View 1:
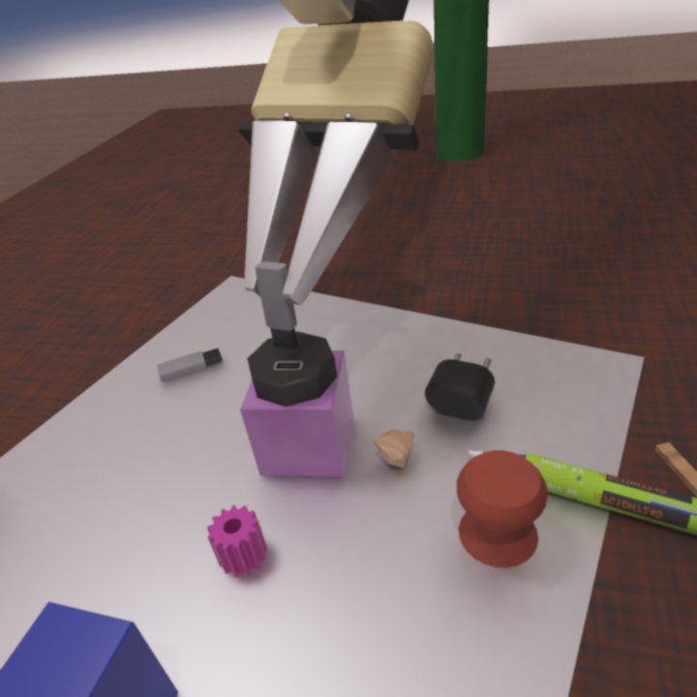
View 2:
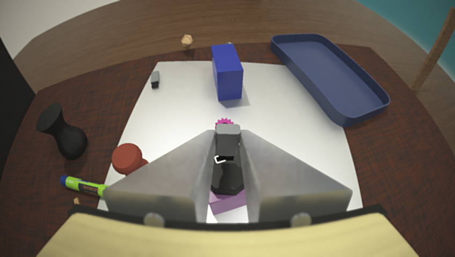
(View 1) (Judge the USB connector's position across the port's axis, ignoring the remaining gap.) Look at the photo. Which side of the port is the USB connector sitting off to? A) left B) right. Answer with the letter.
B
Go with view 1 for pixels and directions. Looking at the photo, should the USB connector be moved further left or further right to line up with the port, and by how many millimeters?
Further left, 0.9 mm
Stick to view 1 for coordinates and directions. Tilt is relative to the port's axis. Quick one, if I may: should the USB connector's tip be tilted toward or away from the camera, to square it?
Away
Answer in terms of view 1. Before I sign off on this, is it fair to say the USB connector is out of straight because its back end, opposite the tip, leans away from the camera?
Yes
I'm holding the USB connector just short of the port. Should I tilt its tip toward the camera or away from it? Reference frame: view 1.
Away from the camera.
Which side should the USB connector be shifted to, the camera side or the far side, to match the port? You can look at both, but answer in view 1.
The camera side, 5.0 mm.
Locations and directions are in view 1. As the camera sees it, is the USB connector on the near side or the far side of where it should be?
the far side
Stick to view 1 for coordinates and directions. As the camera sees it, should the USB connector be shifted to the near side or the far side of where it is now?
the near side
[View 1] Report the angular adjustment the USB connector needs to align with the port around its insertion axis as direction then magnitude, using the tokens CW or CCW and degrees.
CCW 18
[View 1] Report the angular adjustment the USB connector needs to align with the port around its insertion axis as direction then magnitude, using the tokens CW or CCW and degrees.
CCW 18
